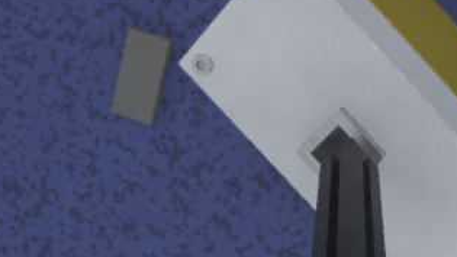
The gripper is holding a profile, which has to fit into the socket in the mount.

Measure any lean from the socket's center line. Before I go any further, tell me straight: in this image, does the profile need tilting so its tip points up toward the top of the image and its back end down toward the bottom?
No

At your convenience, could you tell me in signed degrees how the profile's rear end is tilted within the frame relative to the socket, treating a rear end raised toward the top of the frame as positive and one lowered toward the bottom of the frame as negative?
-5.7°

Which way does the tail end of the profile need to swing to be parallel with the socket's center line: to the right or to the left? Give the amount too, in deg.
left, 16.1 degrees

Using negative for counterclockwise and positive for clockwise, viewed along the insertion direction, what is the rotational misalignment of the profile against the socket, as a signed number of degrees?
+6.8°

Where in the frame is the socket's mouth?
(338, 155)

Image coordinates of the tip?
(349, 165)

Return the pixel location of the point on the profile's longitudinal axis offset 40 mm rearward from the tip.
(349, 233)

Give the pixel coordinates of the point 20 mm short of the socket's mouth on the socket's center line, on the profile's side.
(313, 174)

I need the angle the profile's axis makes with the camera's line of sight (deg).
19.9 degrees

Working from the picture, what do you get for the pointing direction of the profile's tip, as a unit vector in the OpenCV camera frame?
[0.00, -0.44, 0.90]

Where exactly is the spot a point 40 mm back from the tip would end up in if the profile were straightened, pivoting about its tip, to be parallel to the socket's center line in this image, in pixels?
(293, 212)
